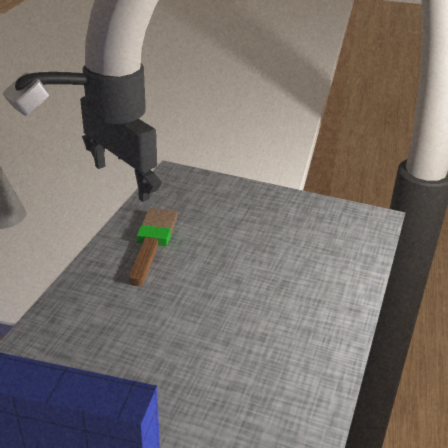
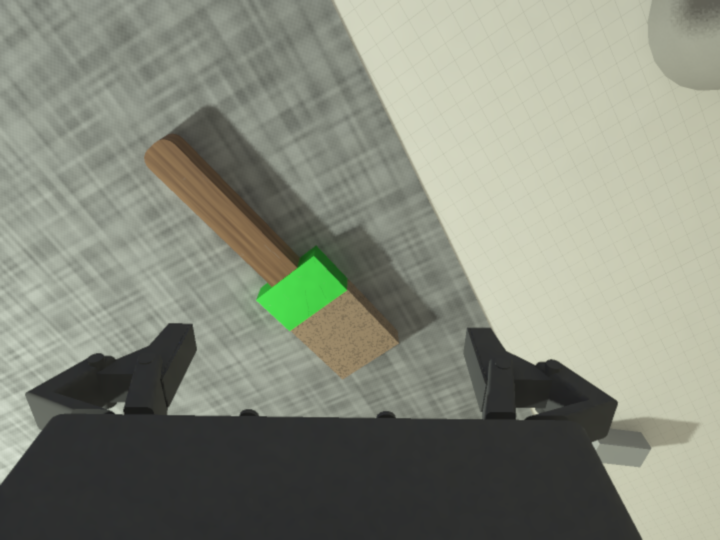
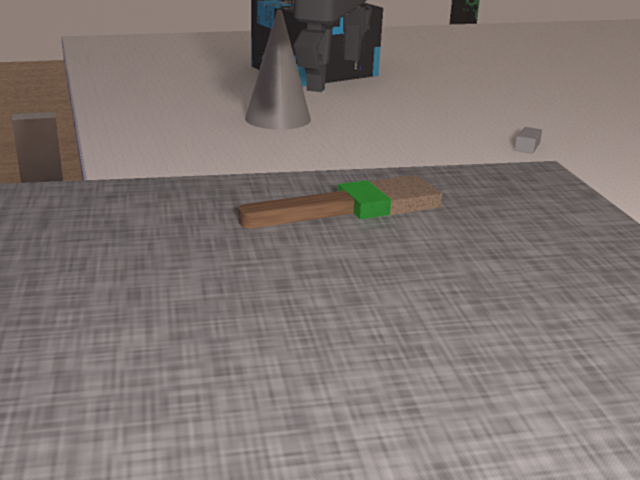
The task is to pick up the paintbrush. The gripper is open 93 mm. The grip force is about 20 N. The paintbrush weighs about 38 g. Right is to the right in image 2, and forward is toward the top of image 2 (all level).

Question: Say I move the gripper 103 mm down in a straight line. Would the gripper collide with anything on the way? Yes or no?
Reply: Yes
